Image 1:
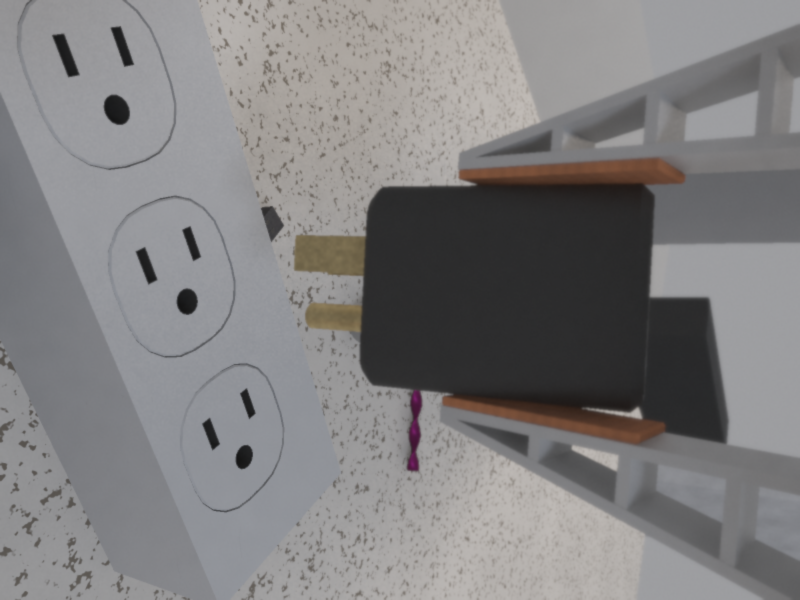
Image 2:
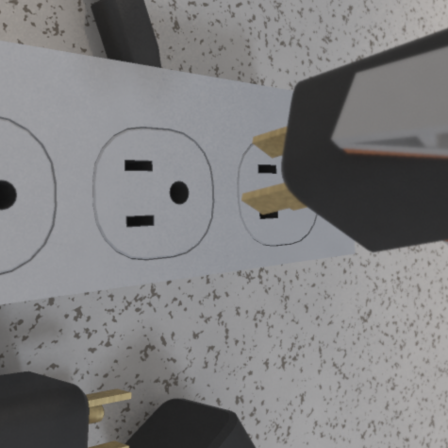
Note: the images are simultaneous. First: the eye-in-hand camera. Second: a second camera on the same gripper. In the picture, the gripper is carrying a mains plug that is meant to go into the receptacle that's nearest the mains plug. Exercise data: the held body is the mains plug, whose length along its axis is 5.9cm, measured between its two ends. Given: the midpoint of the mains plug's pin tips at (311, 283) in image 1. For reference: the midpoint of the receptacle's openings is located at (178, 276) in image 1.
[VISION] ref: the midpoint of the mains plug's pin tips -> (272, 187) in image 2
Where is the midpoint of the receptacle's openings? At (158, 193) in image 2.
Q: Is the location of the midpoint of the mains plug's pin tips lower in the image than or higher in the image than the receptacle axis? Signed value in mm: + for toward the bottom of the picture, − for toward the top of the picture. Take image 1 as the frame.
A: 2

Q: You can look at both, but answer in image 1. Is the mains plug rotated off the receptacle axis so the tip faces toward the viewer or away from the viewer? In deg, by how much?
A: 10 degrees toward

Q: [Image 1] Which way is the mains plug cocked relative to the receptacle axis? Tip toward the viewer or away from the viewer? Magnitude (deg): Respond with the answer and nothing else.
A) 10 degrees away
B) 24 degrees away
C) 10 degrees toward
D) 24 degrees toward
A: C

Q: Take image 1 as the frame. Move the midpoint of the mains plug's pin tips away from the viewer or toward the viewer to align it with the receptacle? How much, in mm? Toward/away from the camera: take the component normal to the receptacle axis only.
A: 0 mm

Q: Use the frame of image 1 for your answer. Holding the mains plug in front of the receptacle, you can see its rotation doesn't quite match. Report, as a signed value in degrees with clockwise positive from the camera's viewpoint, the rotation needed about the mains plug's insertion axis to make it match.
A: -26 degrees

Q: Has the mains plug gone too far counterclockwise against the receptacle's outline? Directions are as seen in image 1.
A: No

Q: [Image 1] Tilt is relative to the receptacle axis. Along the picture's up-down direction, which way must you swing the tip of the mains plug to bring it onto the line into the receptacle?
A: Downward

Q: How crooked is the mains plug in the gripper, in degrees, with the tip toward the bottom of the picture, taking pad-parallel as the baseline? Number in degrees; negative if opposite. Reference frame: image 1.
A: 1
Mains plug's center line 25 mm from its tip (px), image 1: (440, 289)
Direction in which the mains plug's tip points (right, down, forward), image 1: [-0.93, -0.05, 0.36]
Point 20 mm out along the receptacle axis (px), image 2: (213, 188)
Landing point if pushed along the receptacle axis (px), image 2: (164, 195)
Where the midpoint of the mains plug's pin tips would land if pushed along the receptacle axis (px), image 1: (179, 284)

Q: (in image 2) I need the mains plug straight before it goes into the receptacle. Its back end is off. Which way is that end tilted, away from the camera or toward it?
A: Away from the camera.

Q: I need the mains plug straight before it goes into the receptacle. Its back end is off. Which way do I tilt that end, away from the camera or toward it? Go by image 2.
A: Toward the camera.
